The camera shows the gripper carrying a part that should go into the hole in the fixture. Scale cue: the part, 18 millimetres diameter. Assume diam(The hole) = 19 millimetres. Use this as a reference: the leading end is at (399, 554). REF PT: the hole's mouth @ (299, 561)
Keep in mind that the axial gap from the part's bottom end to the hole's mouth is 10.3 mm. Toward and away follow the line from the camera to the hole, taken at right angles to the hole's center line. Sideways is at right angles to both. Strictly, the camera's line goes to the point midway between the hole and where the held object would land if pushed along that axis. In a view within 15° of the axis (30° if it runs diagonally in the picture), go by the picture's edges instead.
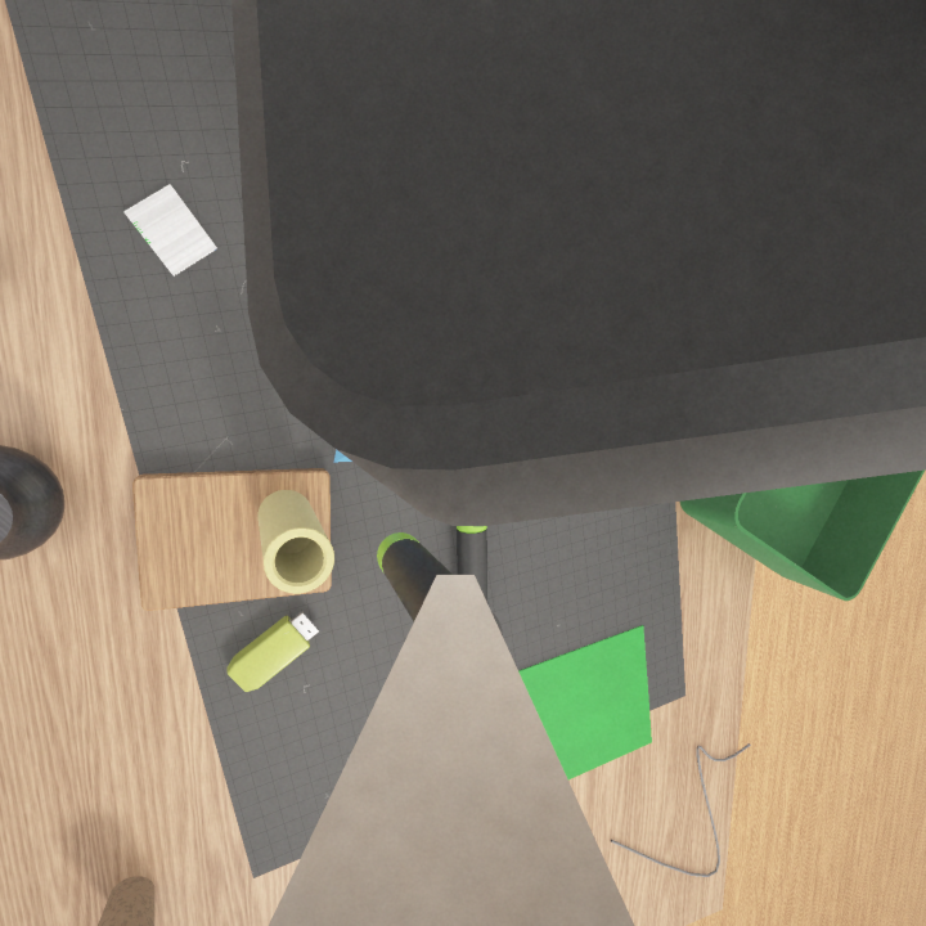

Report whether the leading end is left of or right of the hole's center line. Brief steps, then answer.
Leading end at (399, 554), hole at (299, 561)
Gap along the axis ≈ 10.3 mm
Pushed straight in, it lands at (392, 546)
Its miss has a component of 87.1 px right
Scale that way ≈ 2.52 px/mm
Offset = 87.1 / 2.52 = 34.6 mm
Final answer: Right

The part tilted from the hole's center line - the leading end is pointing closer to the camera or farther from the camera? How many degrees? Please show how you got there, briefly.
If it were straight, the part would be seen about 24° from end-on
It's seen about 18° from end-on
Its tail end leans 24 - 18 = 6° closer to the camera, so its leading end points farther from the camera
Final answer: Farther, 6°

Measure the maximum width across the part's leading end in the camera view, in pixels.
40 px

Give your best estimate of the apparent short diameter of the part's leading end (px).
38 px

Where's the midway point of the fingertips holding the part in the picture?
(455, 619)

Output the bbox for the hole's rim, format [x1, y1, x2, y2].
[275, 537, 324, 583]

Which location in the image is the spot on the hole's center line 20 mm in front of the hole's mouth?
(305, 578)

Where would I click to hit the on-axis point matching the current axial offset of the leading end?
(302, 569)
